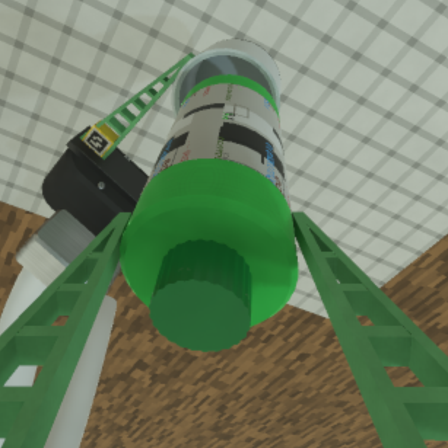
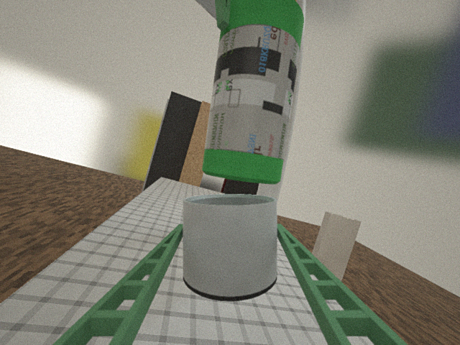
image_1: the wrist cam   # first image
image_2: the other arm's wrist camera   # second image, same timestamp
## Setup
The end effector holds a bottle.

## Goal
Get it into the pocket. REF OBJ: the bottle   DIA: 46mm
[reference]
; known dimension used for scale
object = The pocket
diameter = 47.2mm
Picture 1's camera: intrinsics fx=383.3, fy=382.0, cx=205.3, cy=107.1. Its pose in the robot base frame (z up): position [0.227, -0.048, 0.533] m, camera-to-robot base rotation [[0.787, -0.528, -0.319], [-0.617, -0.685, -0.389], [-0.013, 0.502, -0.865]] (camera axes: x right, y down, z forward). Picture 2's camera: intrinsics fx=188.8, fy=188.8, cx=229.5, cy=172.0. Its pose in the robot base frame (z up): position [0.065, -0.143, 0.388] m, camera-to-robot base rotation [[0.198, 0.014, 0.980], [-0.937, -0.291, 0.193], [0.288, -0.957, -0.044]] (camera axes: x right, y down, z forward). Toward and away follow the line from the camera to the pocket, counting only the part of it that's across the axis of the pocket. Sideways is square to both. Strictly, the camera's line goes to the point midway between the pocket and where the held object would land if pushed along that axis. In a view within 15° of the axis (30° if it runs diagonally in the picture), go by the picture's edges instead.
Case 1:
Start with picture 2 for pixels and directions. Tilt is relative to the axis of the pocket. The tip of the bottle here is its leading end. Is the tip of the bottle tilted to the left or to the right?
The tip is tilted to the left.
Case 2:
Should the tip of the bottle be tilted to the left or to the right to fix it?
The tip should be tilted to the right.
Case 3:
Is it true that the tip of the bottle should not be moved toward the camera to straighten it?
No
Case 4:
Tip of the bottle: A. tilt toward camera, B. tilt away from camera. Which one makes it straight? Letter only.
A
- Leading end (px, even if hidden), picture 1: (229, 119)
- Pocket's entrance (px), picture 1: (224, 103)
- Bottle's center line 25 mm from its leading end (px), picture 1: (225, 146)
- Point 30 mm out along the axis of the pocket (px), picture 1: (213, 122)
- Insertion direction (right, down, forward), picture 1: [0.19, -0.28, 0.94]
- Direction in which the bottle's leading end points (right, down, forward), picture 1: [0.12, -0.40, 0.91]
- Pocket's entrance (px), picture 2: (229, 198)
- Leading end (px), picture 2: (240, 178)
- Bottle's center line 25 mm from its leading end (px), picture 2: (246, 136)
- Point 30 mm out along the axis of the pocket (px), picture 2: (229, 148)
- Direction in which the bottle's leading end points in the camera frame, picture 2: [-0.14, 0.99, 0.03]
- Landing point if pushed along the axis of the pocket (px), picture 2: (240, 198)
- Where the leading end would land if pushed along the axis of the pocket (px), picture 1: (232, 112)
